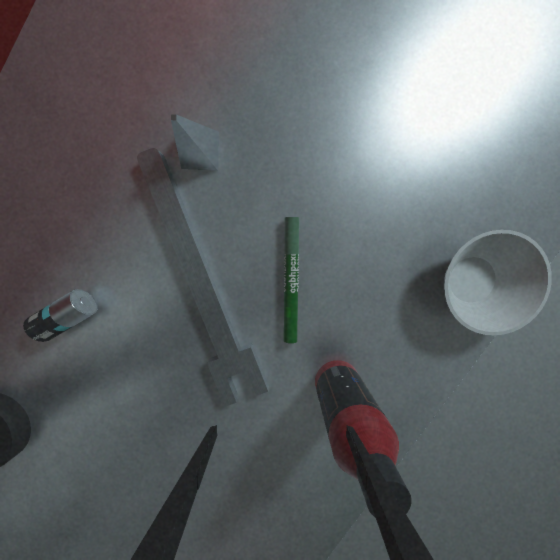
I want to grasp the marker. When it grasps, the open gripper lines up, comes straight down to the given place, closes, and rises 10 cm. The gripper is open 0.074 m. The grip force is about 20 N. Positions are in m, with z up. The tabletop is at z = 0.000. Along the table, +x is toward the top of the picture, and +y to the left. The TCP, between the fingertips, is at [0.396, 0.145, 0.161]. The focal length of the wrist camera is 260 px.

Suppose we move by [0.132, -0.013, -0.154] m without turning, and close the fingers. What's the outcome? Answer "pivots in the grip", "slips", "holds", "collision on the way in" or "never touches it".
holds

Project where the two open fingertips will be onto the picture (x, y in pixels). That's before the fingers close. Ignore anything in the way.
[259, 224] and [326, 224]

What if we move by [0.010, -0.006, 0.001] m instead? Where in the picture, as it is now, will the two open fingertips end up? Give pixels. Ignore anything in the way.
[227, 414] and [358, 414]

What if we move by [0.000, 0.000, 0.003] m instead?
[216, 433] and [347, 433]

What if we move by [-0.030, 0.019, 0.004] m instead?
[182, 484] and [312, 484]

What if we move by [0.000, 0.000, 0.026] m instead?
[203, 468] and [360, 468]

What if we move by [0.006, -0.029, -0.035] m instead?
[270, 389] and [375, 389]

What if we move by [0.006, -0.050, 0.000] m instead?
[303, 421] and [433, 421]

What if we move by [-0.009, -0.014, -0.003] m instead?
[242, 440] and [368, 440]

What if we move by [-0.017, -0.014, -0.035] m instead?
[249, 418] and [353, 419]
